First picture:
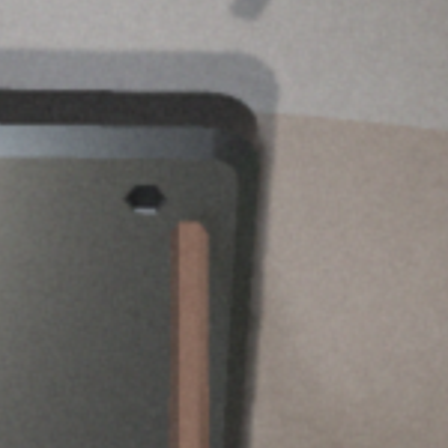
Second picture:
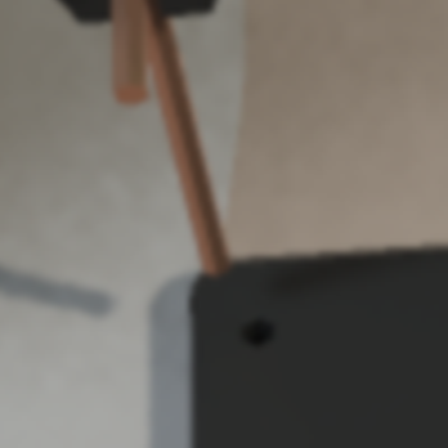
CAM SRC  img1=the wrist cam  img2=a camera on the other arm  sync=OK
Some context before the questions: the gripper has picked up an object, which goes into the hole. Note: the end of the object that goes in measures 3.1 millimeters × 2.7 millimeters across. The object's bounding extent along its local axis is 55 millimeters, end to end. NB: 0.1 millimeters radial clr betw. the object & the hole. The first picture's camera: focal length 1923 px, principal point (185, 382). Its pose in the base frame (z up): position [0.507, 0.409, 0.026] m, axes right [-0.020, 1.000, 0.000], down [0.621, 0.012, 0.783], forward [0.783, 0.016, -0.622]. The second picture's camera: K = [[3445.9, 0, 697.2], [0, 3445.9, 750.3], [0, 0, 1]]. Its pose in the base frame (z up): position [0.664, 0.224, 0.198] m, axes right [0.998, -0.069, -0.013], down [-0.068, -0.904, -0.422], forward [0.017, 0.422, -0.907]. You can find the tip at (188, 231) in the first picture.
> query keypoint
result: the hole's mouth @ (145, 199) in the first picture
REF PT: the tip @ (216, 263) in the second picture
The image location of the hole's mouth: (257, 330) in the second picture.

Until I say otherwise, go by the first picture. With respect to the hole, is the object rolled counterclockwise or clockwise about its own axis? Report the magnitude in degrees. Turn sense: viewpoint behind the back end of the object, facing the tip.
Unclear from this view: somewhere between 8° clockwise and 21° counterclockwise. I'd look again from closer, or from another side.

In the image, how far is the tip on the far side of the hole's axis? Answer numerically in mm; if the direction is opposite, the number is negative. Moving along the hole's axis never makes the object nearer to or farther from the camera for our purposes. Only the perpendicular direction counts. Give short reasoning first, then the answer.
The first picture: tip at (188, 231), hole at (145, 199)
The second picture: tip at (216, 263), hole at (257, 330)
Let g be the gap along the axis, d the offset away from the first picture's camera, and s the offset to the right in the first picture
s ≈ 3.8 mm
In the first picture it looks 2.6 mm out along the axis: 0.72 g + 0.69 d - 0.01 s = 2.6
In the second picture it looks -2.3 mm across the axis (right is positive): 0.98 d + 0.18 s = -2.3
Solving: g = 6.6 mm, d = -3.0 mm
Answer: -3.0

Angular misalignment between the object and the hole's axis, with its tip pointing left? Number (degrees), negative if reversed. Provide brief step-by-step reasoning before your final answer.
Tip at (188, 231)
20 mm back along its center line: (188, 418)
If it were straight, that would be at (188, 418)
The difference has a component of 0.0 px left
At about 12.73 px/mm, that's 0.0 / 12.73 = 0.0 mm
Its back end leans asin(0.0 / 20) = 0° that way
Answer: 0

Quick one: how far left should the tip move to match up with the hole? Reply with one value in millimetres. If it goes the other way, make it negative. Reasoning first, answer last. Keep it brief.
Tip at (188, 231), hole at (145, 199)
Gap along the axis ≈ 6.6 mm
Pushed straight in, it lands at (188, 175)
Its miss has a component of 43.0 px right
Scale that way ≈ 11.4 px/mm
Offset = 43.0 / 11.4 = 3.8 mm
Answer: +3.8

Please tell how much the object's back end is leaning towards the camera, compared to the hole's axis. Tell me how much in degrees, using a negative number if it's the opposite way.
0
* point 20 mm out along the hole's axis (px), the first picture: (142, 376)
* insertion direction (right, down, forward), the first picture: [0.00, -0.78, 0.62]
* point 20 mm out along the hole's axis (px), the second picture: (229, 216)
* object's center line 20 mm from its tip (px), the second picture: (186, 144)
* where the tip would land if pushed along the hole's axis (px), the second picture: (226, 300)
